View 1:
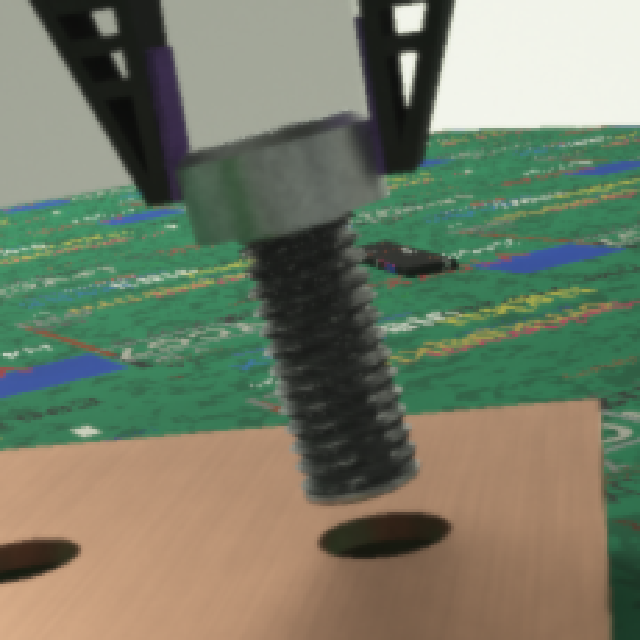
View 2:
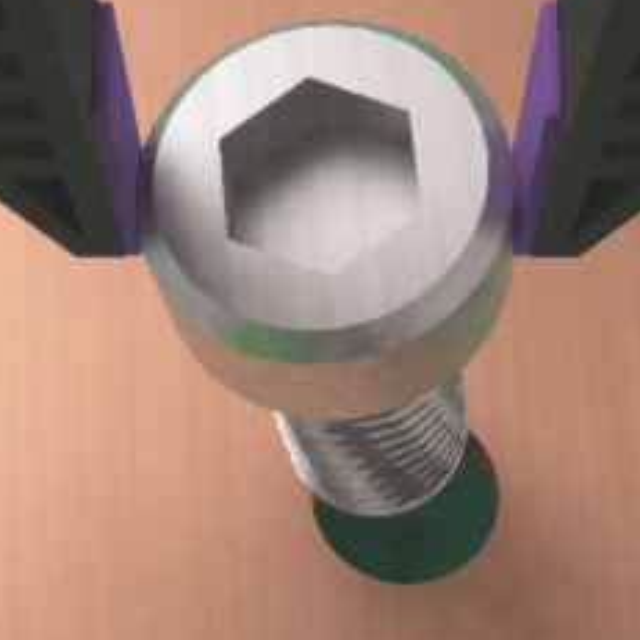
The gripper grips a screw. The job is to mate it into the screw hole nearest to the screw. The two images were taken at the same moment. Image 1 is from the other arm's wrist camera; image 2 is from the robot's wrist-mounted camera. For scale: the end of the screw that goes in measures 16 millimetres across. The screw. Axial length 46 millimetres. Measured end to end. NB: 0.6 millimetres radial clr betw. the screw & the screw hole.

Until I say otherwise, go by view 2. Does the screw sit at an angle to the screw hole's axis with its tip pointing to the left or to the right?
Right
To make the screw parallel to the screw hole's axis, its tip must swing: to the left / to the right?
Left
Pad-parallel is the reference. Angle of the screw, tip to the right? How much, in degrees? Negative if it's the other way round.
+6
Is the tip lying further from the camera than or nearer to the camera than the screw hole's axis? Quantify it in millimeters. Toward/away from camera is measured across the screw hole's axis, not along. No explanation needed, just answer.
3.0 mm further
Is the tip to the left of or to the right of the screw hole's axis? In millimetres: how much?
3.2 mm left
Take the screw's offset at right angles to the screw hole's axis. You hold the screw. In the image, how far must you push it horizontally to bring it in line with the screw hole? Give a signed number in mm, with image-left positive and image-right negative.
-3.2 mm
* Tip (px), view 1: (363, 485)
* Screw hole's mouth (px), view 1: (384, 534)
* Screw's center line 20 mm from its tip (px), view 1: (323, 336)
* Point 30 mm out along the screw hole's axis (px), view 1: (354, 302)
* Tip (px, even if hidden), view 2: (378, 435)
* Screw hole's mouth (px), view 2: (405, 493)
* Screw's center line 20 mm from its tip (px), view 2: (357, 343)
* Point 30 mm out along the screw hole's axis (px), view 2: (430, 363)
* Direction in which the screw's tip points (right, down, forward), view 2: [0.11, 0.27, 0.96]
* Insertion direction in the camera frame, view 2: [-0.02, 0.26, 0.97]
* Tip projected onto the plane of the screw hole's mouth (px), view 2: (375, 457)
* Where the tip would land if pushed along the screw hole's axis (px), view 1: (369, 526)
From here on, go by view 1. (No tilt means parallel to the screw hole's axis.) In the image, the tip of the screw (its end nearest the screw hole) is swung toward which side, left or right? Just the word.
right
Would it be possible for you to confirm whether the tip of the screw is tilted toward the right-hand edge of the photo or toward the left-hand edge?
It is tilted toward the right-hand edge.
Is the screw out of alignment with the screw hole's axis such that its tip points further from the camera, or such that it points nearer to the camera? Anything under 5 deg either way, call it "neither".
neither
